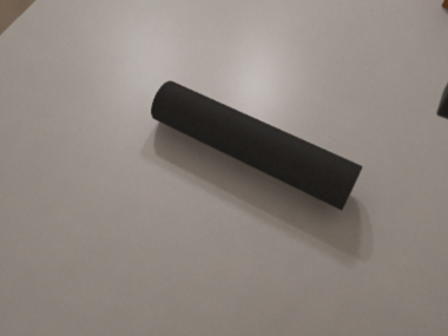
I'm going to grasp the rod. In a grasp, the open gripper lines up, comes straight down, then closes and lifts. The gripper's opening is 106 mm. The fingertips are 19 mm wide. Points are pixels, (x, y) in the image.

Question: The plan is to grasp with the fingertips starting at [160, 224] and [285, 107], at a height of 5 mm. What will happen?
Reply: It's held firmly, and lifts cleanly.
